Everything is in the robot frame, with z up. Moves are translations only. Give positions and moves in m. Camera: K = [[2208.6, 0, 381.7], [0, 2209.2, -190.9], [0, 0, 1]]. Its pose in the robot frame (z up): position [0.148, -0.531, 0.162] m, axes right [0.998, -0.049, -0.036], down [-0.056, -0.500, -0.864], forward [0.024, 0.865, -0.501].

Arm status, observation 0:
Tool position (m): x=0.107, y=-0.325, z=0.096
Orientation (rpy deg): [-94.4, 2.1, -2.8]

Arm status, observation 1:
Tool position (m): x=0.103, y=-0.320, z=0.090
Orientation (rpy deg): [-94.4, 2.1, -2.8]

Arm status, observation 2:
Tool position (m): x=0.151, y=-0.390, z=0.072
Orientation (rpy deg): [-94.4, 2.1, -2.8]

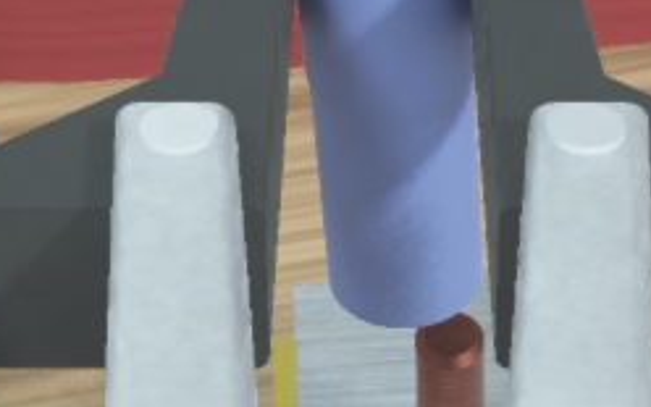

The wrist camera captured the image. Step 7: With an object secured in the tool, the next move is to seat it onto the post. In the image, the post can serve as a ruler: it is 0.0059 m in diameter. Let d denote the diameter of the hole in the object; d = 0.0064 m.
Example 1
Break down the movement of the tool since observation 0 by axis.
x=0.044, y=-0.065, z=-0.024
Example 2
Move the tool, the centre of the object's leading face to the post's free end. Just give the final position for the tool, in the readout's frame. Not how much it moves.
x=0.154, y=-0.389, z=0.064
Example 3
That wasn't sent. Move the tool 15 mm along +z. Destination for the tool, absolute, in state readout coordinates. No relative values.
x=0.151, y=-0.390, z=0.087
